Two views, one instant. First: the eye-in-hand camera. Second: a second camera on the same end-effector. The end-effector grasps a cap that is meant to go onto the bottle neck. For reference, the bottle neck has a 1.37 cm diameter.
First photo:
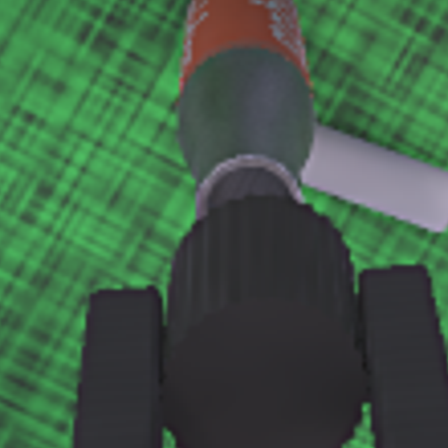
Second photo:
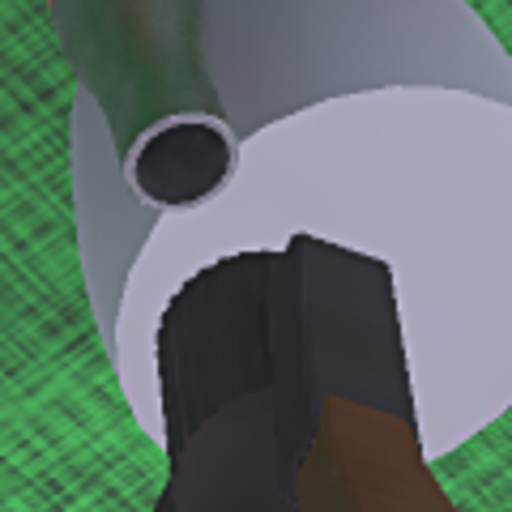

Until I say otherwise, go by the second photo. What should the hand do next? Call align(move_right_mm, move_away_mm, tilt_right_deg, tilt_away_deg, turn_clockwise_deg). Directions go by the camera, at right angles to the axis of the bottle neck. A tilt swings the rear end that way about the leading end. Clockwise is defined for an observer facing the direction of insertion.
align(-1.3, -2.5, 5, 5, 0)
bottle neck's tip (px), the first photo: (249, 209)
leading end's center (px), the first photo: (261, 279)
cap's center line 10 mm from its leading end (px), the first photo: (263, 332)
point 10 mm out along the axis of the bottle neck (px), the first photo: (250, 241)
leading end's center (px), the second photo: (253, 332)
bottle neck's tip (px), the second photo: (182, 164)
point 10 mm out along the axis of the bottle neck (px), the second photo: (200, 217)
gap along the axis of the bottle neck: 26.9 mm
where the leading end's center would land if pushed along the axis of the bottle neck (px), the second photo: (198, 175)
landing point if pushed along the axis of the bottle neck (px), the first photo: (257, 189)
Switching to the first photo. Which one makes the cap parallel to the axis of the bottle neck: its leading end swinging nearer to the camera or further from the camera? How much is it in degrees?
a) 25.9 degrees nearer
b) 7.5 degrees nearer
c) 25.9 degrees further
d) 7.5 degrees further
d
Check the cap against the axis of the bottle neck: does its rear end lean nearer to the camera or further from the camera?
further
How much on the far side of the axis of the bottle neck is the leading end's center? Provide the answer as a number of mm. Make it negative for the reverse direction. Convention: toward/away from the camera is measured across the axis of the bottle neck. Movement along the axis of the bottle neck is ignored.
-2.6
